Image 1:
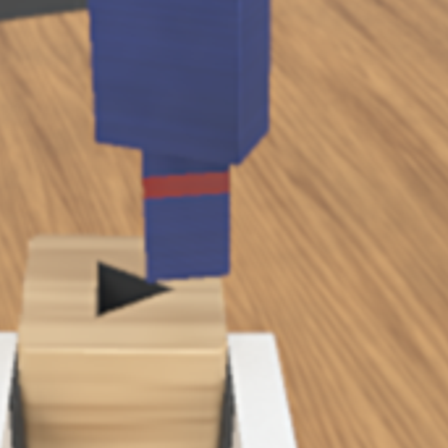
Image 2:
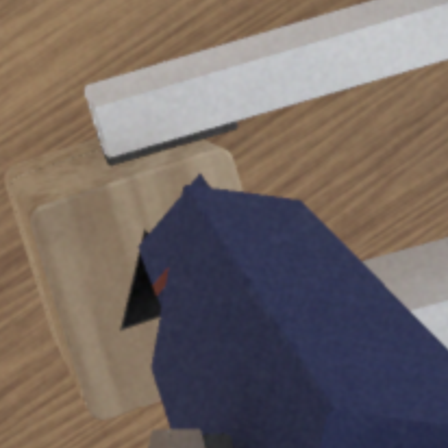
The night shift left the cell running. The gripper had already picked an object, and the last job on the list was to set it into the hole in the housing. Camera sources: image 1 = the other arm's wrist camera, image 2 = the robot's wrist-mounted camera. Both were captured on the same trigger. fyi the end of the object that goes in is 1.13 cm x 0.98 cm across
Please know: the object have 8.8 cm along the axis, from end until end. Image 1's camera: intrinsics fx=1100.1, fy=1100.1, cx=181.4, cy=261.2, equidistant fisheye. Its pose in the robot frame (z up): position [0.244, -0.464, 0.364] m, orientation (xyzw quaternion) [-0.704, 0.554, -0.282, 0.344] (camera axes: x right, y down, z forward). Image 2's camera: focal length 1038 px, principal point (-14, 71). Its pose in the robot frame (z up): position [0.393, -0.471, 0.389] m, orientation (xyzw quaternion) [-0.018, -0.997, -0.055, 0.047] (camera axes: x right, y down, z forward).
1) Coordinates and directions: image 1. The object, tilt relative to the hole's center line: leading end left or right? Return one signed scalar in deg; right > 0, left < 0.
3

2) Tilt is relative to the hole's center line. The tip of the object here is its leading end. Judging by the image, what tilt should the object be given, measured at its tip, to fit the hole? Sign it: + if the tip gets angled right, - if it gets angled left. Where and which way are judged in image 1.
-3°

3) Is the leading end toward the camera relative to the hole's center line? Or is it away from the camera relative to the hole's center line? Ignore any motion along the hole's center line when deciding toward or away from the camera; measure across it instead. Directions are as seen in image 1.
toward

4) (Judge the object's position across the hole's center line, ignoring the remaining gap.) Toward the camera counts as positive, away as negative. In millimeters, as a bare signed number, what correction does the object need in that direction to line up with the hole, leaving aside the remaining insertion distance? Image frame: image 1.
-3.7

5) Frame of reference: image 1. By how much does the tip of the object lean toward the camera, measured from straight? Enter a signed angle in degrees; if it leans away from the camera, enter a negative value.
7°

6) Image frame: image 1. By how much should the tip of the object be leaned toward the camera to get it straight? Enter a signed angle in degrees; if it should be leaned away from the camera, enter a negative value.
-7°

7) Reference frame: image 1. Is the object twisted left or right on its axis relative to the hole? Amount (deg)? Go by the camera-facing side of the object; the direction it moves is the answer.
25° left

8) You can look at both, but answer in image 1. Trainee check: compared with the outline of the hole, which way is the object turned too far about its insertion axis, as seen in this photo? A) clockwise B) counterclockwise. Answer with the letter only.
A
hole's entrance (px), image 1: (122, 288)
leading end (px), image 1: (185, 267)
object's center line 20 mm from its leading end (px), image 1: (182, 131)
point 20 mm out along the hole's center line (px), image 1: (124, 169)
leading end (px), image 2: (189, 225)
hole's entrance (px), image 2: (161, 286)
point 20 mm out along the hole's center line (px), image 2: (211, 341)
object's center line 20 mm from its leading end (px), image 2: (227, 289)
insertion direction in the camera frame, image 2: [-0.09, -0.08, 0.99]
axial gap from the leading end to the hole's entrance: 7.0 mm
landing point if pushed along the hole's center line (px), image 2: (173, 212)
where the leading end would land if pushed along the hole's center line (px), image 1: (182, 307)

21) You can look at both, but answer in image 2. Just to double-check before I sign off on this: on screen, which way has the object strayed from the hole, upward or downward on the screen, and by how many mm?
Upward, 9.2 mm

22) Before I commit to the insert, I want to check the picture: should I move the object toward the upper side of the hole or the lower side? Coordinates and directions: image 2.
Move it toward the lower side in the picture.
